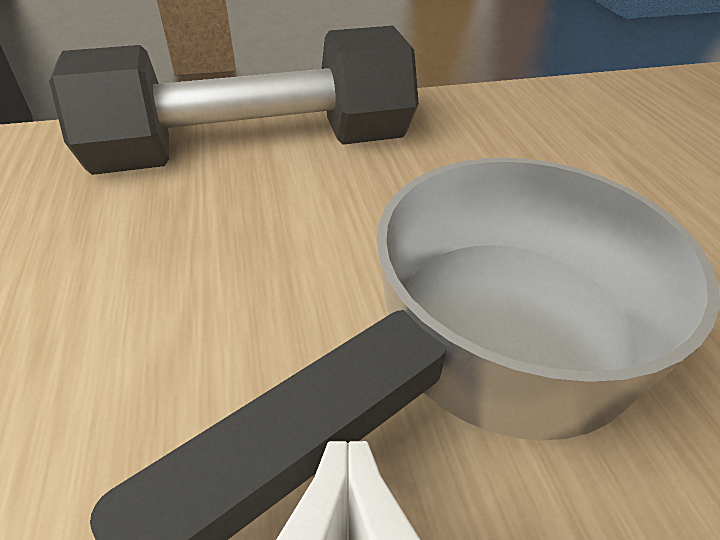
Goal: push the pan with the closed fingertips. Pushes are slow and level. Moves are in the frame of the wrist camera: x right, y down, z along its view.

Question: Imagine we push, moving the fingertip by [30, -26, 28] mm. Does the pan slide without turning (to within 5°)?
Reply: Yes
